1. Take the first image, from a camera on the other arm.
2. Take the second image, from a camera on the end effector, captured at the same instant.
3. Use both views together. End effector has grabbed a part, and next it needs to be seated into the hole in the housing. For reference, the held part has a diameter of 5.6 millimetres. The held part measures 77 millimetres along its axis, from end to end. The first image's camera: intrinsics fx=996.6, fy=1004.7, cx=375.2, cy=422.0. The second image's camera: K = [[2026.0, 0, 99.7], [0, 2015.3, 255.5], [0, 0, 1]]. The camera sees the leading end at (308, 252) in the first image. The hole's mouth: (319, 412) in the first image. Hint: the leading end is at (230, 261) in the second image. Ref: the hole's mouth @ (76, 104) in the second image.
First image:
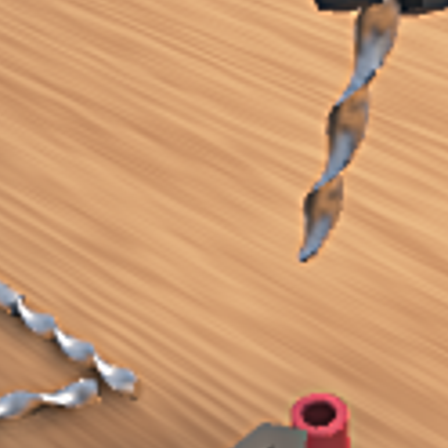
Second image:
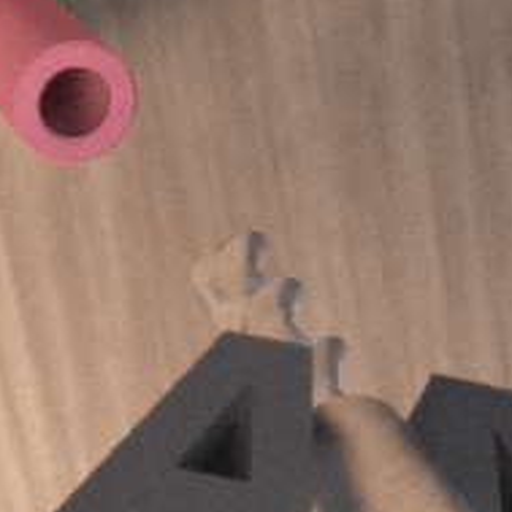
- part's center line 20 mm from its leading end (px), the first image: (341, 140)
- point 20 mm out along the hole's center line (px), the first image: (313, 330)
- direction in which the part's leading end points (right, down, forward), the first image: [-0.28, 0.64, 0.72]
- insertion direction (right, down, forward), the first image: [0.01, 0.66, 0.75]
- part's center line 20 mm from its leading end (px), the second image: (276, 333)
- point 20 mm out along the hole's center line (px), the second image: (155, 183)
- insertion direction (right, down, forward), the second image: [-0.29, -0.35, 0.89]
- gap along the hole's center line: 35.8 mm
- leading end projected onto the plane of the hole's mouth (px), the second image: (75, 104)
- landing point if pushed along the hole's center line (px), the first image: (319, 412)
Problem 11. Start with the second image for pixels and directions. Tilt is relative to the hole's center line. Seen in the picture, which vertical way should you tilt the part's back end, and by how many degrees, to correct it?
Down, 10°
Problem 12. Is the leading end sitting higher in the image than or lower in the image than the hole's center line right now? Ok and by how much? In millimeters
0.0 mm
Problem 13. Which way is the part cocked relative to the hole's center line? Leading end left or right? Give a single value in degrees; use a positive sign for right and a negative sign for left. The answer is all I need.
13
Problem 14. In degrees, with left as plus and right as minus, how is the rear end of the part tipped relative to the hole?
+13°
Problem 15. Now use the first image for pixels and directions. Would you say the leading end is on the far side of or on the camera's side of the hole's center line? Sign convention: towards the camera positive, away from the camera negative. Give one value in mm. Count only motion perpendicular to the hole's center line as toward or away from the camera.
-0.1
